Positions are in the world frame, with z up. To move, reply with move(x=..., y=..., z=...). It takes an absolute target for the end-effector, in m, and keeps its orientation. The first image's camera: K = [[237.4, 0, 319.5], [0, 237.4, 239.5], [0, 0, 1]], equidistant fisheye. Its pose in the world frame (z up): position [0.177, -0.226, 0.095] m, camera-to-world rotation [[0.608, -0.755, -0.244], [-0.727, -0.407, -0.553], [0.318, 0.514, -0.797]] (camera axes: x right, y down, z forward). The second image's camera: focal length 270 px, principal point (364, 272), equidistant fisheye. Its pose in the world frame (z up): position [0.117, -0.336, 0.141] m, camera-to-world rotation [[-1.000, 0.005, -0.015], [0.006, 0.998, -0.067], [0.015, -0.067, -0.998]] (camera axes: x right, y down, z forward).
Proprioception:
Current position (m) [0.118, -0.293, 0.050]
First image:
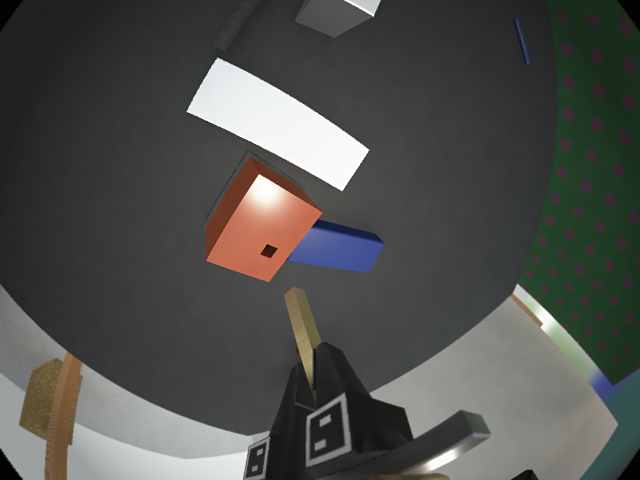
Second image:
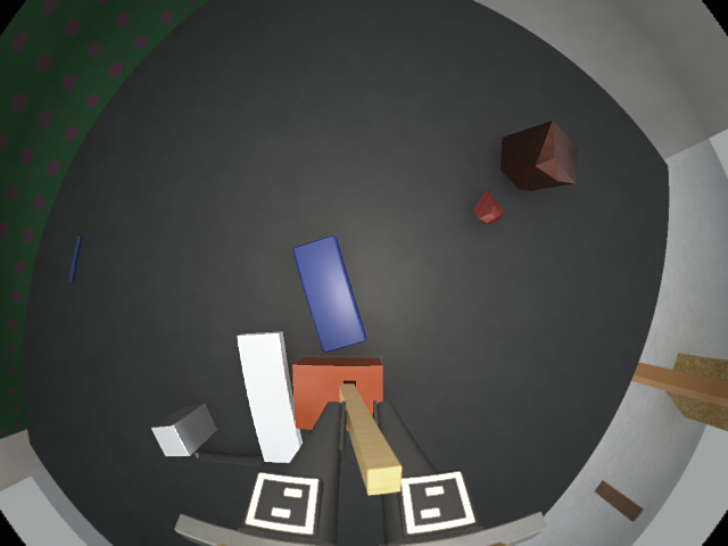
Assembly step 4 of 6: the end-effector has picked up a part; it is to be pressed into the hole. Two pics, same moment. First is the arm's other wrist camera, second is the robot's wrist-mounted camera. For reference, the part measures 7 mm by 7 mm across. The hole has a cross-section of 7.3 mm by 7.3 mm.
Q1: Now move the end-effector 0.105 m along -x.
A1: move(x=0.013, y=-0.293, z=0.050)
